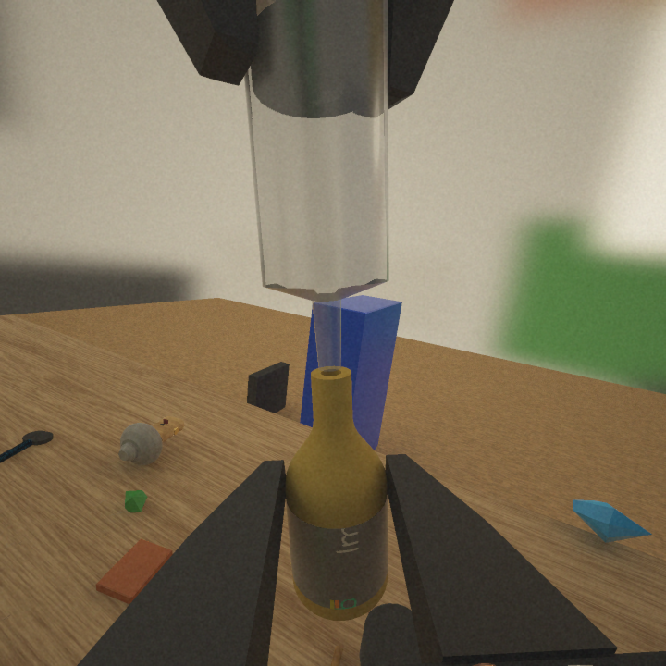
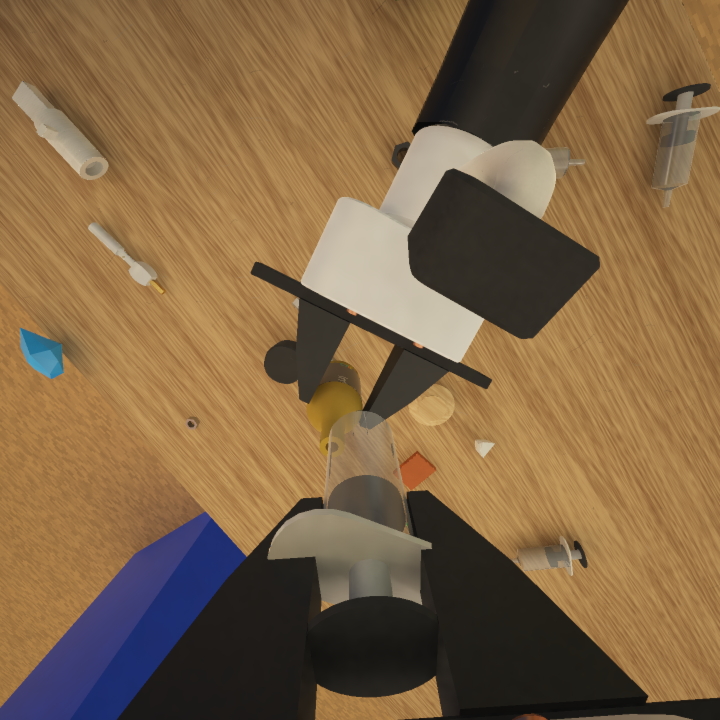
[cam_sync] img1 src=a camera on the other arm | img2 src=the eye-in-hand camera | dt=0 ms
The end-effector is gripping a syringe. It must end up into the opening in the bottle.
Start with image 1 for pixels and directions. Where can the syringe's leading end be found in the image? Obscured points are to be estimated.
[329, 367]
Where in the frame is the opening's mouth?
[331, 372]
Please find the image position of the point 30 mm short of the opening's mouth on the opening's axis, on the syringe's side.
[325, 258]
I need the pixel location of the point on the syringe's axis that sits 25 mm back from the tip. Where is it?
[323, 228]
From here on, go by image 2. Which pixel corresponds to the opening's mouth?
[331, 447]
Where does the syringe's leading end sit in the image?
[359, 414]
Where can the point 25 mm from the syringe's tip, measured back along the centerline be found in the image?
[362, 455]
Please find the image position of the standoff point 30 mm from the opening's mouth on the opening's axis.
[328, 498]
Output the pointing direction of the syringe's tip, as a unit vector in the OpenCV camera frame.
[-0.03, -0.38, 0.93]
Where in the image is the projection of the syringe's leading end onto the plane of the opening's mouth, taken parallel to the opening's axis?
[358, 402]
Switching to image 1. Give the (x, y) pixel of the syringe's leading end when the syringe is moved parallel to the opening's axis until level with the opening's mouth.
[332, 415]
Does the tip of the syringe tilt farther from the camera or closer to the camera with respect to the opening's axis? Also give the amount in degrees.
0 deg
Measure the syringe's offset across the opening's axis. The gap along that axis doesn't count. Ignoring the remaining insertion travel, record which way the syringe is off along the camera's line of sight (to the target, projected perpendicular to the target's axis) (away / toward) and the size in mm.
Toward, 25.0 mm
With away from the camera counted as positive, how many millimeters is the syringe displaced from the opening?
-25.0 mm
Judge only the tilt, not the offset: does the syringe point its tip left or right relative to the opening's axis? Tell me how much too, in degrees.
0 deg
